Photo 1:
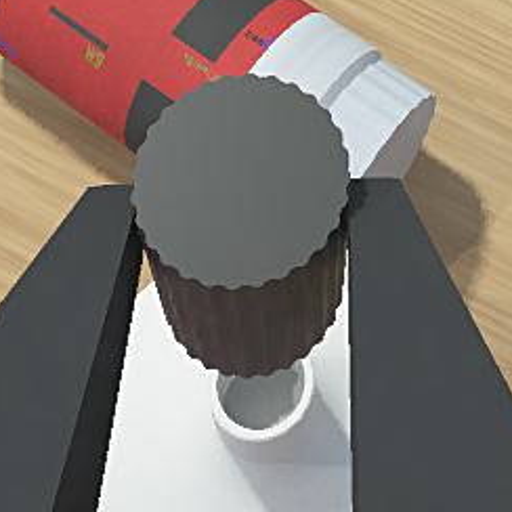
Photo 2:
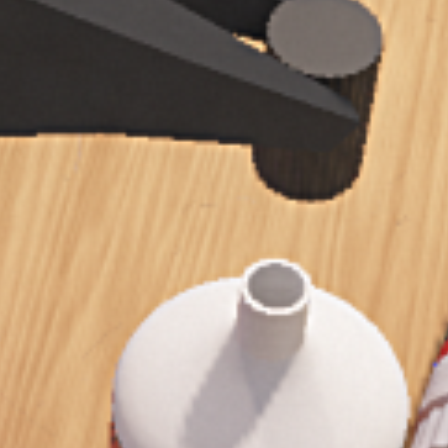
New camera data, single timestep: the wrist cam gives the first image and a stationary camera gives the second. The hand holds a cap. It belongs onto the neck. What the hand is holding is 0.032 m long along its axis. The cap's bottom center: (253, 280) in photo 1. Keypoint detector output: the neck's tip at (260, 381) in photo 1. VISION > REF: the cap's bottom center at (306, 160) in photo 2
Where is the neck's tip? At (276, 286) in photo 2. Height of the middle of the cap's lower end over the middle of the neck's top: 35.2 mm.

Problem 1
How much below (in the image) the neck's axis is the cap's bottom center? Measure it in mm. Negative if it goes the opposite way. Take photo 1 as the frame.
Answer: -2.2
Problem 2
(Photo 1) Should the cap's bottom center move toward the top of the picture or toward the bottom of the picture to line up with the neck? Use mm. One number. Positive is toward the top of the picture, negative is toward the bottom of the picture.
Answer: -2.2
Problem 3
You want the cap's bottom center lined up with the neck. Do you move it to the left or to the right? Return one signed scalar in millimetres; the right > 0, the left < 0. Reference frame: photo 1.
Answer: -0.4
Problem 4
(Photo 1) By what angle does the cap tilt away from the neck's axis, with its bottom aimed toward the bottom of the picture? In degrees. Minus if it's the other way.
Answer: 0.0
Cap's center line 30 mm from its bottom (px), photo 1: (242, 181)
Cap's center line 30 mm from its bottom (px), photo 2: (324, 40)
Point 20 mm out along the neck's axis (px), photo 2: (285, 216)
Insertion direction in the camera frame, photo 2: [-0.04, 0.53, 0.85]
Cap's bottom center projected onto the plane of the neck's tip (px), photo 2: (288, 286)
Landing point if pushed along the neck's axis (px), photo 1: (266, 362)
